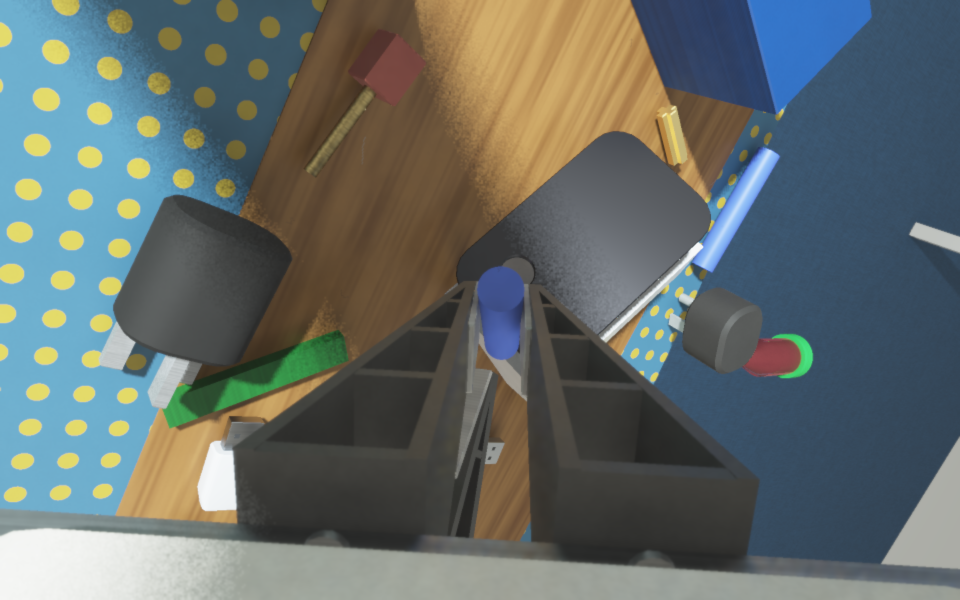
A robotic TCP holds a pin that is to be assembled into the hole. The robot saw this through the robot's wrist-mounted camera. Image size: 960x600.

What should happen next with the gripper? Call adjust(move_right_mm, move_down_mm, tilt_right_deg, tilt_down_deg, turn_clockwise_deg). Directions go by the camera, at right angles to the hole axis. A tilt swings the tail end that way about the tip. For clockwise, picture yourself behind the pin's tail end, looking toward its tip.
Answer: adjust(5.9, -28.0, 1, 0, 0)
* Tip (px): (501, 342)
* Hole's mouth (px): (517, 272)
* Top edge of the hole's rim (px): (516, 255)
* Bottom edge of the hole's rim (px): (517, 288)
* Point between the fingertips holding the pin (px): (500, 311)
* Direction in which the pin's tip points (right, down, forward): [0.03, 0.26, 0.97]
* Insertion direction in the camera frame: [0.02, 0.26, 0.97]
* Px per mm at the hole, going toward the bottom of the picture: 2.7
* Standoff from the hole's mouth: 11.8 mm
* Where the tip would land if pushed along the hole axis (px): (501, 349)
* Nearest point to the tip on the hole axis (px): (518, 261)
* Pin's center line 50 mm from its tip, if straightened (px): (504, 304)
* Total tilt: 1°
